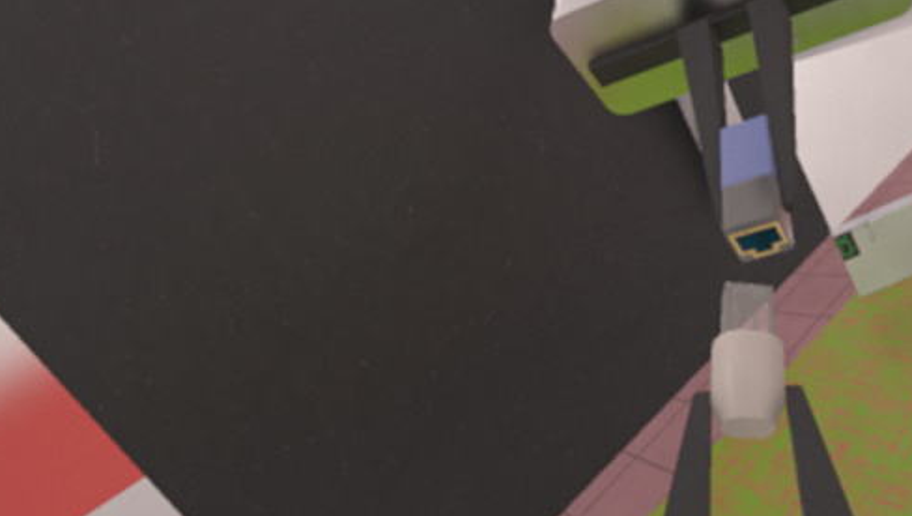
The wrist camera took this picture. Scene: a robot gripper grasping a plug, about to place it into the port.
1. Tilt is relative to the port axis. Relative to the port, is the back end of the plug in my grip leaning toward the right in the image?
No
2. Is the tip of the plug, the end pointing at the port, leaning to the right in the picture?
Yes
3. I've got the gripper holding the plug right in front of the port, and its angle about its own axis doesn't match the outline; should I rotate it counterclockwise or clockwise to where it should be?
Rotate it 30° counterclockwise.
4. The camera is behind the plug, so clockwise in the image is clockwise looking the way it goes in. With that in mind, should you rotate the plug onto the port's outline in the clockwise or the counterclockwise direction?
Rotate it in the counterclockwise direction.
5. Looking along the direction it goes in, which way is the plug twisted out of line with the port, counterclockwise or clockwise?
It's twisted 30° clockwise out of line.
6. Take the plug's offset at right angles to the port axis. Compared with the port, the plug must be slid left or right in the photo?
Right
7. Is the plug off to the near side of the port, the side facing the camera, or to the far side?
near
